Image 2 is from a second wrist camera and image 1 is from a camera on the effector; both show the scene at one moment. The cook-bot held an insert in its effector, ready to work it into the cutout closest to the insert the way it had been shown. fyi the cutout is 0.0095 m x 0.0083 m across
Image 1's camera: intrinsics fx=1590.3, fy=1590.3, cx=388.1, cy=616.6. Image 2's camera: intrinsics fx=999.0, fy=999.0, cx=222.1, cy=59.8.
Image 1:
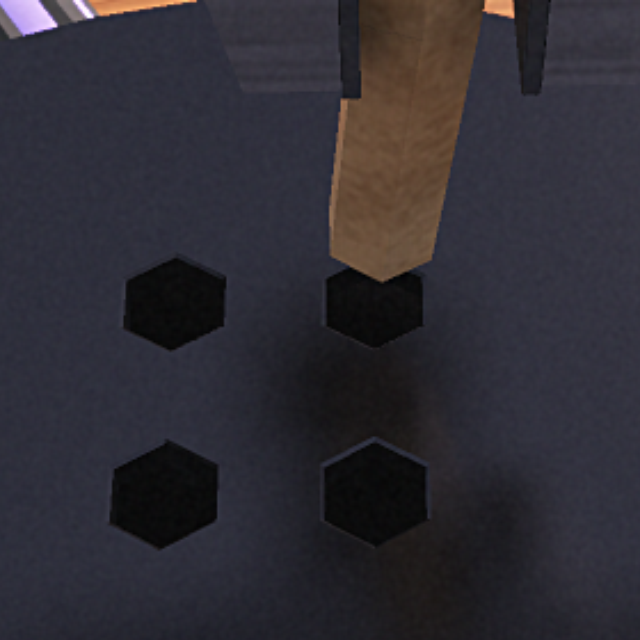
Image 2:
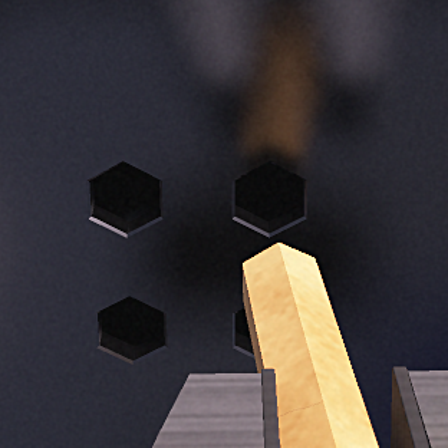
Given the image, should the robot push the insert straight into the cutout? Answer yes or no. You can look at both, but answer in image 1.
No. Swing the insert's tail end 6° to the left, pivoting on its tip. Shift the insert 0.5 mm to the left and 2.7 mm further from the camera. Then push it straight in.
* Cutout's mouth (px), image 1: (374, 299)
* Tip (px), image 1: (379, 236)
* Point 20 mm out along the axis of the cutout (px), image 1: (370, 140)
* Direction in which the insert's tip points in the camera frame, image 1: [-0.10, 0.40, 0.91]
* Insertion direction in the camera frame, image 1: [0.00, 0.40, 0.92]
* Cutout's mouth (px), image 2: (269, 199)
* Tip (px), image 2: (278, 276)
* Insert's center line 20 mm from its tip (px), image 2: (311, 401)
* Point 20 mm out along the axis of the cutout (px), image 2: (276, 298)
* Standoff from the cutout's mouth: 12.1 mm
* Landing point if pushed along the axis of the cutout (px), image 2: (274, 219)
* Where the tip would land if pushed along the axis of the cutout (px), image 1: (380, 326)
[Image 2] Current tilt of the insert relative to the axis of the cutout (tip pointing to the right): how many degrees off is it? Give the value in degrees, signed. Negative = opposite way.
-6
